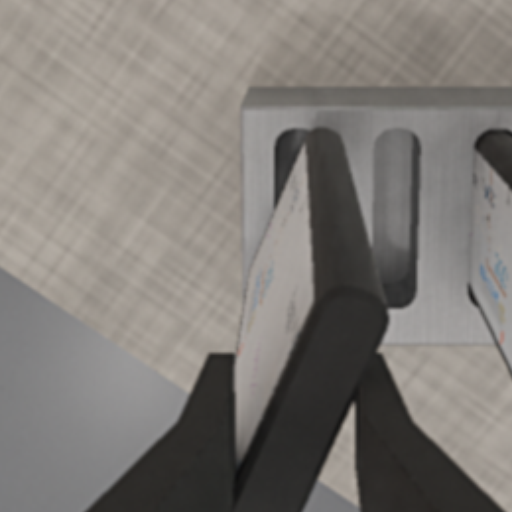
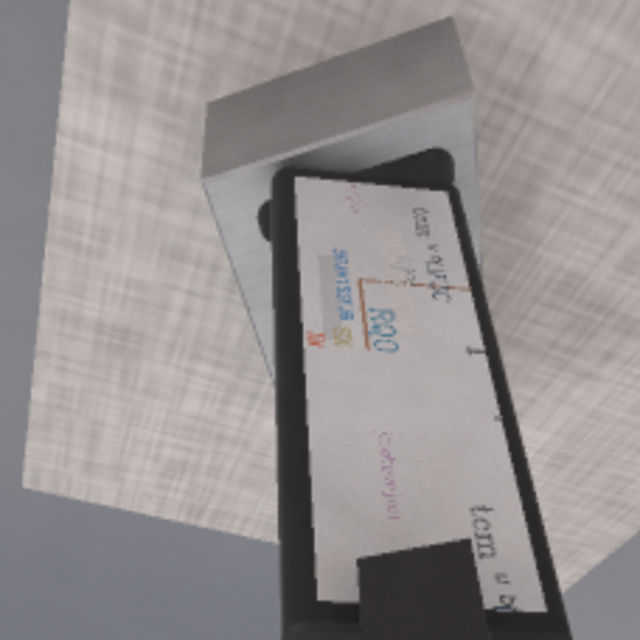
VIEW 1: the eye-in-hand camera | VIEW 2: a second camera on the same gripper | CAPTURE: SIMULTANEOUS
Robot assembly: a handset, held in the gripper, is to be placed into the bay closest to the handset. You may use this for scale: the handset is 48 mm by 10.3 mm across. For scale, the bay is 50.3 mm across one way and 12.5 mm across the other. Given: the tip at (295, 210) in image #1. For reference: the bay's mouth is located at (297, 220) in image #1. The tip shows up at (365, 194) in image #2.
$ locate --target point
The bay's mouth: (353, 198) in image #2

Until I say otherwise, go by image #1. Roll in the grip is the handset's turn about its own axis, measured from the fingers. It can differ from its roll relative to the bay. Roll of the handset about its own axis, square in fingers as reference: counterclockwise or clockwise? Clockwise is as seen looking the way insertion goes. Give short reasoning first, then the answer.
Across its tip, its midline runs from (281, 204) to (308, 216)
Square in the fingers, that would run from (279, 210) to (310, 210)
So it's rolled about 23° clockwise
Answer: clockwise

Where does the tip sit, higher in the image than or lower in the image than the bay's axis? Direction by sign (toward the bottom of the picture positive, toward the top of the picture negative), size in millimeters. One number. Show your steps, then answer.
Tip at (295, 210), bay at (297, 220)
Gap along the axis ≈ 0.8 mm
Pushed straight in, it lands at (295, 209)
Its miss has a component of 10.8 px toward the top of the picture
Scale that way ≈ 3.61 px/mm
Offset = 10.8 / 3.61 = 3.0 mm
Answer: -3.0

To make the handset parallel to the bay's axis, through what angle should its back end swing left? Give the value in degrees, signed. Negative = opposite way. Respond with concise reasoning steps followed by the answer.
Tip at (295, 210)
50 mm back along its center line: (295, 266)
If it were straight, that would be at (292, 268)
The difference has a component of 2.7 px right
At about 4.59 px/mm, that's 2.7 / 4.59 = 0.6 mm
Its back end leans asin(0.6 / 50) = 1° that way, so its tip points left
Answer: 1

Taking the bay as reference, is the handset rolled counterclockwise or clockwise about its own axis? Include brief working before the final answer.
Across its tip, its midline runs from (281, 204) to (308, 216)
Matched to the bay, that would run from (279, 210) to (310, 210)
So it's rolled about 23° clockwise
Answer: clockwise
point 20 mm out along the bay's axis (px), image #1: (296, 241)
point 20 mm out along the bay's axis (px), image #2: (358, 244)
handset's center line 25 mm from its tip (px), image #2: (373, 254)
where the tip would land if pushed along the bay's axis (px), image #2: (364, 192)
